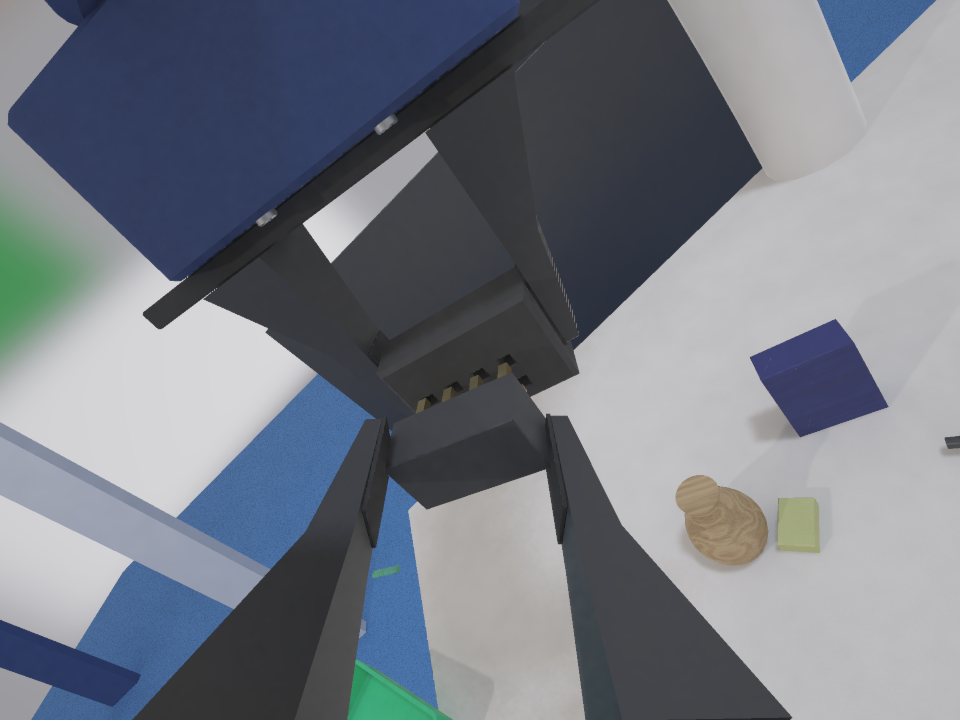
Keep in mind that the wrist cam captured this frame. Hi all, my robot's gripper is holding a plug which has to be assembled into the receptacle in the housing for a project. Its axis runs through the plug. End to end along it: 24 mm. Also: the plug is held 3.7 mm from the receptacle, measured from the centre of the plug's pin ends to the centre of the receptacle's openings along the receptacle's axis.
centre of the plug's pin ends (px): (471, 395)
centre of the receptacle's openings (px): (476, 392)
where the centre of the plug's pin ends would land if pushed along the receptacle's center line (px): (472, 386)
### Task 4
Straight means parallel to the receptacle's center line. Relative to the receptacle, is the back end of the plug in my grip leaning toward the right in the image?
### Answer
No
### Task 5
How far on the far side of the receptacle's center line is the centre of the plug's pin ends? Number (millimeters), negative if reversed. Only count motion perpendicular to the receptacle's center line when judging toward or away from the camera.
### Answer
-1.9
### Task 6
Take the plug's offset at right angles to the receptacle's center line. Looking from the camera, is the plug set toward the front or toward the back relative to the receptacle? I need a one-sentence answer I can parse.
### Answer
It is set toward the front.
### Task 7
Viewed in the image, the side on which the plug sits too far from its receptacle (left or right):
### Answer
Left
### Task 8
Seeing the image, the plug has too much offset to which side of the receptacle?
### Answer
The left
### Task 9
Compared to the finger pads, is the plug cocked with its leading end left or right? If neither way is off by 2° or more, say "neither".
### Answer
right
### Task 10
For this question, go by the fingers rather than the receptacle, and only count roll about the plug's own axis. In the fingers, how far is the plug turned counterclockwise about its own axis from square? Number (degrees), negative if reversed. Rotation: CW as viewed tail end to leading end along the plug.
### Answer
31
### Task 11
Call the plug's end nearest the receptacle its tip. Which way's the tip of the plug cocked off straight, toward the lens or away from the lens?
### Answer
Toward
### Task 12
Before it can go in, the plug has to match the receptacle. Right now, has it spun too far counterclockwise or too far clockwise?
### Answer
clockwise
